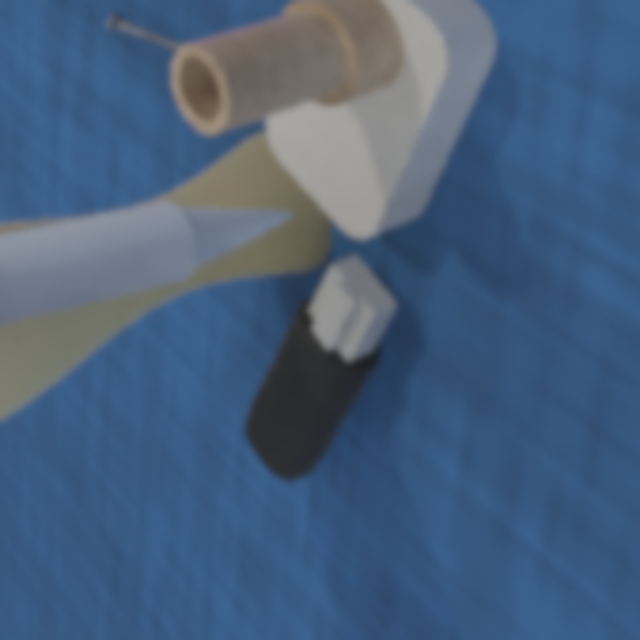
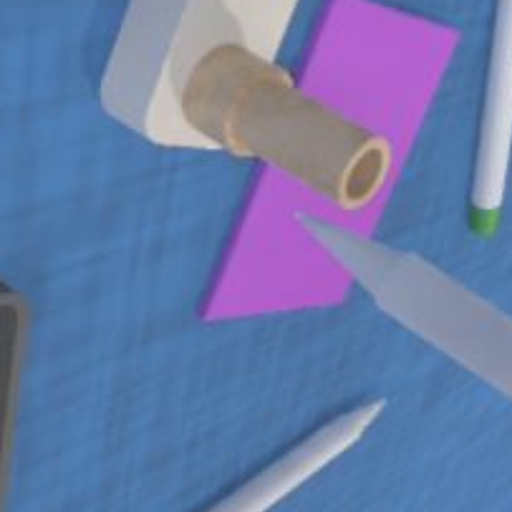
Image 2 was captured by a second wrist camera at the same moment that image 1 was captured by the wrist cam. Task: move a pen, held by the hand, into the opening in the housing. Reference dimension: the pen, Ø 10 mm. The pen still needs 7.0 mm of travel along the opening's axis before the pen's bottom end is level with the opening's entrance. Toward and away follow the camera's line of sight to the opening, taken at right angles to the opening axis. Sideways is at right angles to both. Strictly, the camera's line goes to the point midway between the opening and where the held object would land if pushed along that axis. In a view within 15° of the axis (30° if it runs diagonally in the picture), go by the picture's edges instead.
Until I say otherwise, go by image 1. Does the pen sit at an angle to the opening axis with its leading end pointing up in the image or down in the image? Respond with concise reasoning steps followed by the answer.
Leading end at (288, 214)
30 mm back along its center line: (110, 254)
If it were straight, that would be at (118, 282)
The difference has a component of 29.2 px up in the image
At about 8.35 px/mm, that's 29.2 / 8.35 = 3.5 mm
Its tail end leans asin(3.5 / 30) = 7° that way, so its leading end points down in the image
Answer: Down
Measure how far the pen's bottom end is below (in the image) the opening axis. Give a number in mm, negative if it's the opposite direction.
21.1
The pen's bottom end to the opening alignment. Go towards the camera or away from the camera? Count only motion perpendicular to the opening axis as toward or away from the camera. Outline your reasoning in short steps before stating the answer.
Image 1: leading end at (288, 214), opening at (198, 90)
Image 2: leading end at (297, 213), opening at (365, 174)
Let g be the gap along the axis, d the offset away from image 1's camera, and s the offset downward in image 1
s ≈ 21.1 mm
In image 1 it looks -6.4 mm out along the axis: 0.81 g + 0.58 d - 0.04 s = -6.4
In image 2 it looks 10.9 mm across the axis (down is positive): -0.94 d - 0.35 s = 10.9
Solving: g = 7.1 mm, d = -19.5 mm
Answer: Away
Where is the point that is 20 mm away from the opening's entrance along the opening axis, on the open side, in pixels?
(99, 121)
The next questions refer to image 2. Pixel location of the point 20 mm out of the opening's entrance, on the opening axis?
(452, 224)
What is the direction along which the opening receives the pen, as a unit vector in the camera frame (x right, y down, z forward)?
[-0.80, -0.48, 0.36]
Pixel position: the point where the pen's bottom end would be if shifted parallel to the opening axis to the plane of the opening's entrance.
(265, 193)
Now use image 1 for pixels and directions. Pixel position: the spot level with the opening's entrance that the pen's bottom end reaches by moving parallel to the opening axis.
(324, 200)
